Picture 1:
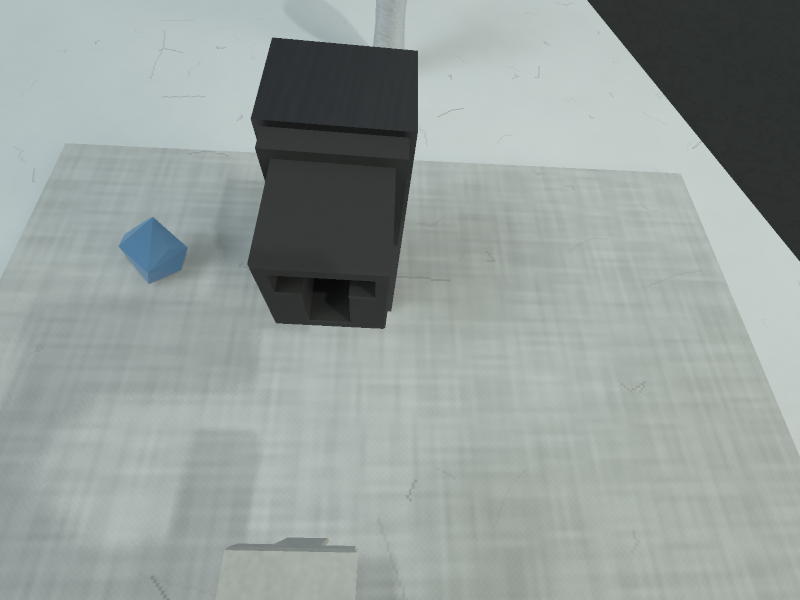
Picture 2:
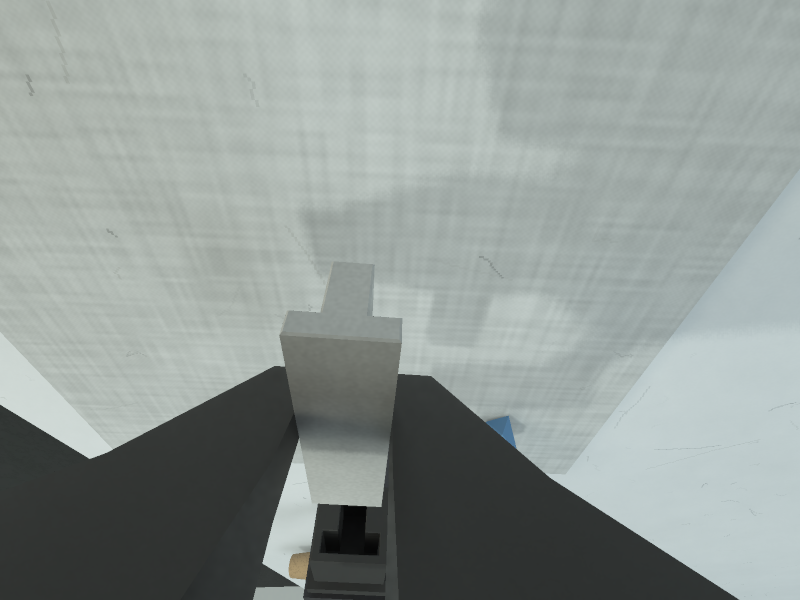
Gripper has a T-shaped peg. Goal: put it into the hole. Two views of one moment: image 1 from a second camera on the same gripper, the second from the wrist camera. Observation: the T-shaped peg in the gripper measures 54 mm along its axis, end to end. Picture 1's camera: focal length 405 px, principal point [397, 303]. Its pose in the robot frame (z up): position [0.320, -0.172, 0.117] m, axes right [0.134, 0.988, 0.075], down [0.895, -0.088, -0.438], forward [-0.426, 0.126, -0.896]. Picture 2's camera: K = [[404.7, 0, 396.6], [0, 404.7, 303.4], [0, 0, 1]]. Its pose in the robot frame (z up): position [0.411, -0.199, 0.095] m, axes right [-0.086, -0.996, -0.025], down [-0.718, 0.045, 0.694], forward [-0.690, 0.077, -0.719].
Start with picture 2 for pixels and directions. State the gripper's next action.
It's lined up and straight, so push it straight in.
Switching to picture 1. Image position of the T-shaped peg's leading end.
[300, 542]
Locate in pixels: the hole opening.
[326, 302]
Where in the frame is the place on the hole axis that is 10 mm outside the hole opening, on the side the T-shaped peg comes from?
[319, 361]
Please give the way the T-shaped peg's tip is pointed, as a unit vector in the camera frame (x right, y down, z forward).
[0.02, -0.90, 0.44]
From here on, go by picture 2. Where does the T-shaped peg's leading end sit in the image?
[350, 471]
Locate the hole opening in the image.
[352, 522]
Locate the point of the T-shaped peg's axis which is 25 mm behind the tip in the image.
[349, 411]
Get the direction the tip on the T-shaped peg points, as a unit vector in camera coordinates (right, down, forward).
[-0.07, 0.72, 0.69]
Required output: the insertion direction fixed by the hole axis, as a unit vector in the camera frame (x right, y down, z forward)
[-0.07, 0.72, 0.69]
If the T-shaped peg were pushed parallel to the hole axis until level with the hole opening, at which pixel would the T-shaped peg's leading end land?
[351, 523]
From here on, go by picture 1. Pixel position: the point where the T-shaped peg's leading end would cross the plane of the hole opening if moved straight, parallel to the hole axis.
[327, 302]
